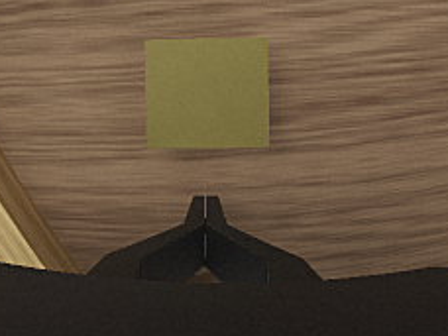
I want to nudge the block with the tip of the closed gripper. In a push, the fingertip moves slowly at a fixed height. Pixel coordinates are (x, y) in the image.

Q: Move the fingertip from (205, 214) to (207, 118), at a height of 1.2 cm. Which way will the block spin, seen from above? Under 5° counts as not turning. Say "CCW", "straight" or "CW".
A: straight
